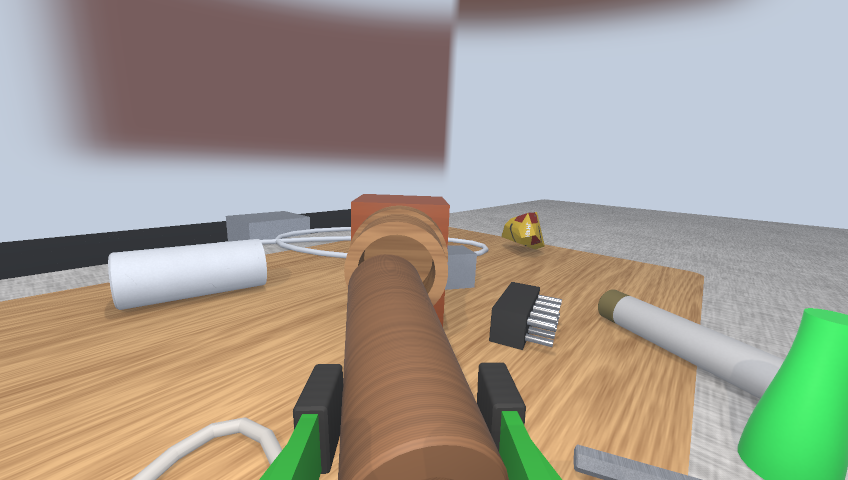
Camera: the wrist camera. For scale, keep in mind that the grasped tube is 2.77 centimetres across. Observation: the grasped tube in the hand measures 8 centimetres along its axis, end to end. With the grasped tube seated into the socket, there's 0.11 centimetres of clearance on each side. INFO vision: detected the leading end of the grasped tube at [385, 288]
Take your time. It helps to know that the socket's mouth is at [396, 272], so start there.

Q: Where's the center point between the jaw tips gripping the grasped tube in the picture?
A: [410, 391]
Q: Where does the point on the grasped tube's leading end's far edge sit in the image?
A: [379, 320]
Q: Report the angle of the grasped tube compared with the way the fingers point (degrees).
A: 11°
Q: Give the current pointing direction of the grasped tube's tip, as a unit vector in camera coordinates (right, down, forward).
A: [-0.19, -0.29, 0.94]
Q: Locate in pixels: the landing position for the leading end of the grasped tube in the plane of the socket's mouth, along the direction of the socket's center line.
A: [385, 286]
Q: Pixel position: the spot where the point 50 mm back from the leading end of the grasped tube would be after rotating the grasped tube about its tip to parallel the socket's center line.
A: [368, 366]
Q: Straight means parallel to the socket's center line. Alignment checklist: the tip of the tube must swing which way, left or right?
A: right
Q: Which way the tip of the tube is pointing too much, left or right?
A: It points too much to the left.
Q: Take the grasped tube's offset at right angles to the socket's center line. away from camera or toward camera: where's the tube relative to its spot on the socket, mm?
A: away from camera, 6.1 mm
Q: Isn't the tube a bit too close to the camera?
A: No
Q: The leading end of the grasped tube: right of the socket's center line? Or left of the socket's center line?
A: Left
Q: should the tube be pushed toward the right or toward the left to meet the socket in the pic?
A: toward the right
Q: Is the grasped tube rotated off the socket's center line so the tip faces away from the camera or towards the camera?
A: Towards
